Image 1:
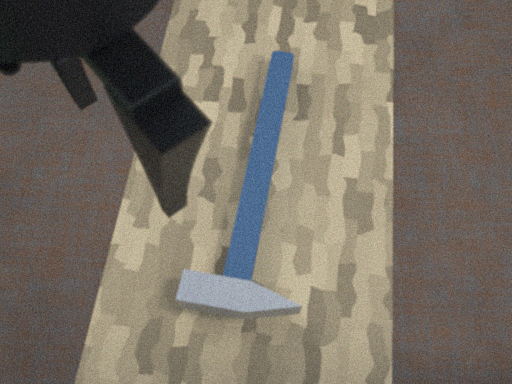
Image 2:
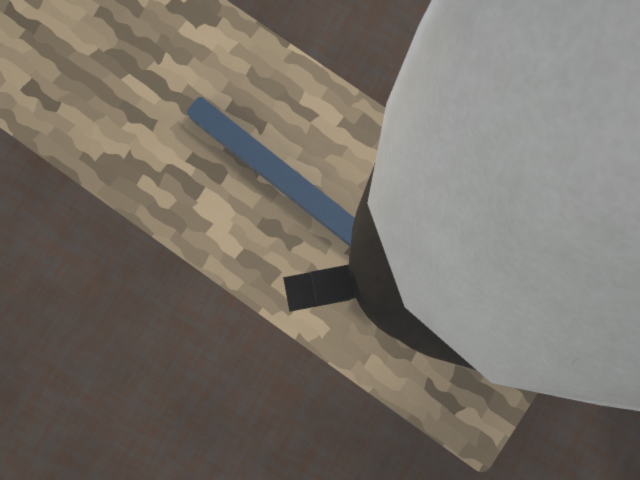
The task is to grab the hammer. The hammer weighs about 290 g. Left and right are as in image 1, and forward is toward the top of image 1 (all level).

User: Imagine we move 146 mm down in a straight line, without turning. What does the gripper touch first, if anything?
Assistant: Nothing
